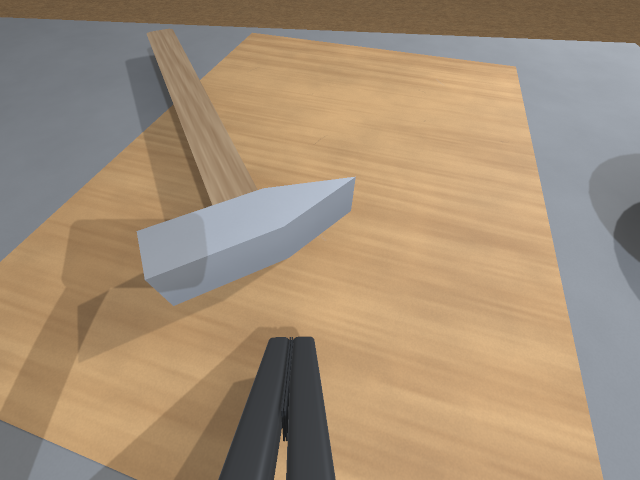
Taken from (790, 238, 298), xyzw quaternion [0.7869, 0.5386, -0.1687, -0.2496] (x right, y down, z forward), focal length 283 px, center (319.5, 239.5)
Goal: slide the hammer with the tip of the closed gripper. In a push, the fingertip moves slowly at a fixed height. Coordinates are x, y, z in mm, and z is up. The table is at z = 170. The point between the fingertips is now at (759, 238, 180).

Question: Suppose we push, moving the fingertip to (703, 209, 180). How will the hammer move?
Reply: It slides, and turns clockwise by about 15° (seen from above).

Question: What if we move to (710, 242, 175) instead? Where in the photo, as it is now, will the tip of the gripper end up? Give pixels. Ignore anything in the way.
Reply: (269, 256)

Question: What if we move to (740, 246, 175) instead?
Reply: (296, 305)

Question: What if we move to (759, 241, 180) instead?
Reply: (298, 347)

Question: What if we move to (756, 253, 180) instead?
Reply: (322, 329)

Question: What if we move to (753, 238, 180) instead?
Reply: (288, 337)
